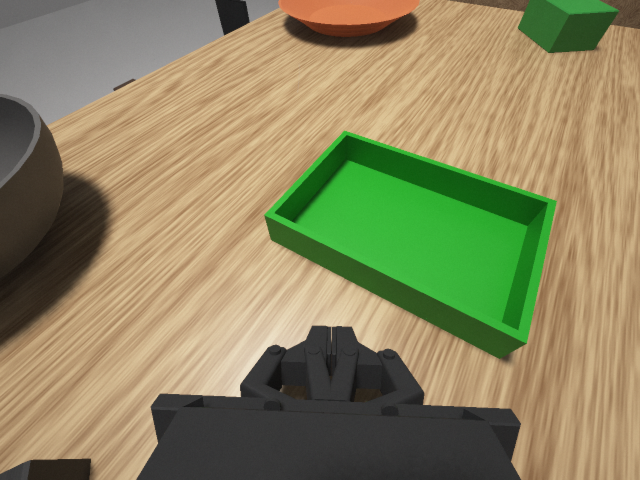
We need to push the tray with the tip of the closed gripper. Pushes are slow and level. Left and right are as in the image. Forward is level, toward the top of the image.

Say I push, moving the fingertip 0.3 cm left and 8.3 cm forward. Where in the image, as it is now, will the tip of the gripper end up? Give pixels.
(324, 204)

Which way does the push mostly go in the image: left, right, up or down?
up

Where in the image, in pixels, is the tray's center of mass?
(404, 226)

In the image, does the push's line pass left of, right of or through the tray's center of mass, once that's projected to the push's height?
Left of it

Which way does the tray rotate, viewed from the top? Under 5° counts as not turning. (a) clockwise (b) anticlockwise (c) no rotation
a
